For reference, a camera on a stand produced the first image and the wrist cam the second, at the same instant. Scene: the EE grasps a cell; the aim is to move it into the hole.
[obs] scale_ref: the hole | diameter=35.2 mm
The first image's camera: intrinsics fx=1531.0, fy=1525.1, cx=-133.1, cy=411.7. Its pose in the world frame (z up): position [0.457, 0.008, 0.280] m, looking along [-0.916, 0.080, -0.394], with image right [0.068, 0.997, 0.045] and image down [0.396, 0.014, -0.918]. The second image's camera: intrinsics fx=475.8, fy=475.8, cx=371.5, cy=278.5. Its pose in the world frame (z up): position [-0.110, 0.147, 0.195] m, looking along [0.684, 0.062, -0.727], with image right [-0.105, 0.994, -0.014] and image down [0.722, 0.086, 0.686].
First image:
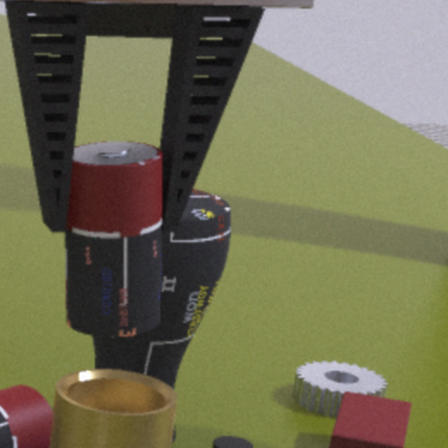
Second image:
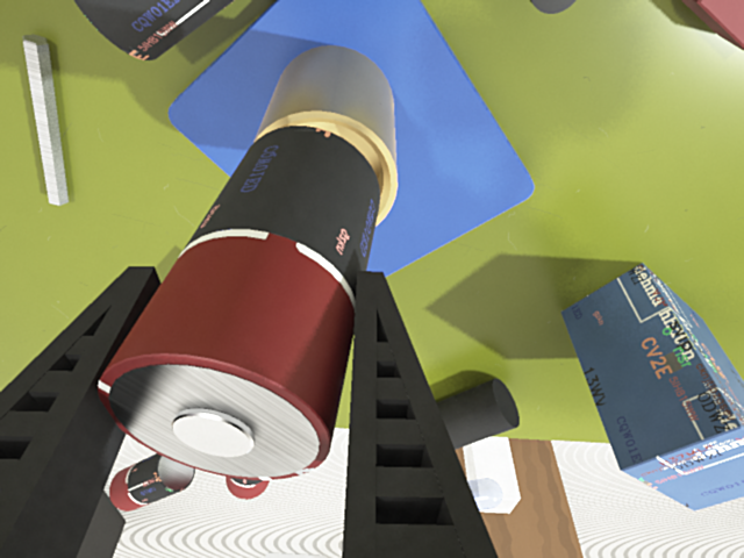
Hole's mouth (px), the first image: (116, 391)
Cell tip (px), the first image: (112, 320)
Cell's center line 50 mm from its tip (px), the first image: (112, 184)
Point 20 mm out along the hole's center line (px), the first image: (122, 338)
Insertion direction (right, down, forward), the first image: [-0.04, 0.92, 0.39]
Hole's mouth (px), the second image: (322, 183)
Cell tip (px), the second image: (310, 191)
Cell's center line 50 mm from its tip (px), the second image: (240, 365)
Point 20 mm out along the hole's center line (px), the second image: (315, 226)
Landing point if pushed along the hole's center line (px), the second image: (319, 145)
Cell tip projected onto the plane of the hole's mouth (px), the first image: (106, 378)
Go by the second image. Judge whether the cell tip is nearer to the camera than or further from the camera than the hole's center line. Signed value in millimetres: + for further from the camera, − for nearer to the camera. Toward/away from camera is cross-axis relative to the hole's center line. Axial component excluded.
-12
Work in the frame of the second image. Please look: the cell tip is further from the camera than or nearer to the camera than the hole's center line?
Nearer
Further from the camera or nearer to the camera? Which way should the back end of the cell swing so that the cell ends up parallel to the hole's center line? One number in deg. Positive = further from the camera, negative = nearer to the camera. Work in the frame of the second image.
-2
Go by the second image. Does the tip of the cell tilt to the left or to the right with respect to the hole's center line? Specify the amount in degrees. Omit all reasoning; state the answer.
Right, 6°
